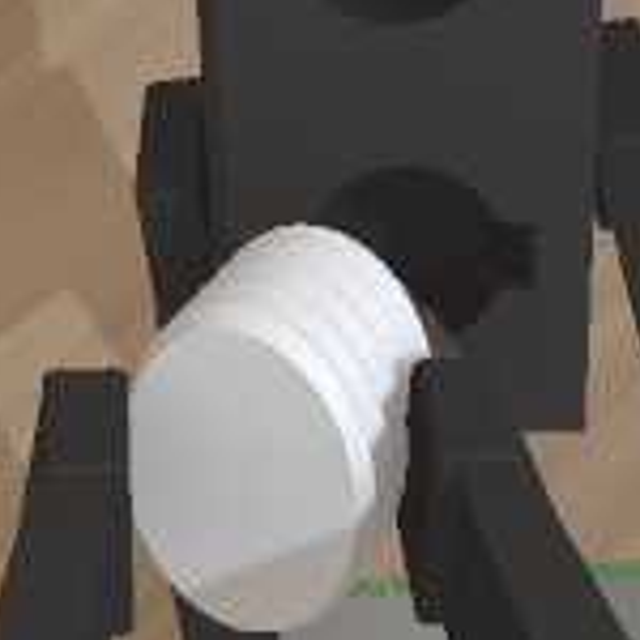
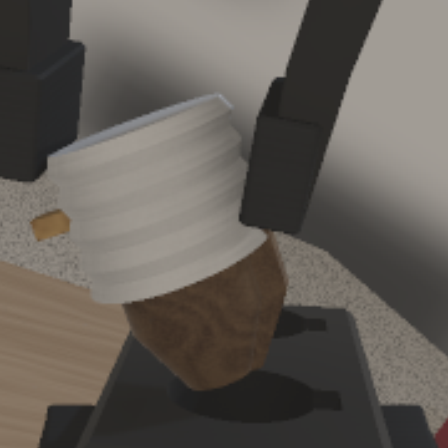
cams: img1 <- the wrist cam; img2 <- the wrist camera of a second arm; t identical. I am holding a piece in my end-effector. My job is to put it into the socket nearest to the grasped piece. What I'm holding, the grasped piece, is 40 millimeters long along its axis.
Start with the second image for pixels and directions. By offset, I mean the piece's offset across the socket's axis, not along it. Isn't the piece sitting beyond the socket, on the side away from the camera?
No

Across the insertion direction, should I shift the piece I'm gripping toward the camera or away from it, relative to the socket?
I should shift it away from the camera.

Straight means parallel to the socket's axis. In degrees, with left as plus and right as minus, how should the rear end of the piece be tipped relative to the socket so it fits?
-21°

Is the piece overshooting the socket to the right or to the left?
left
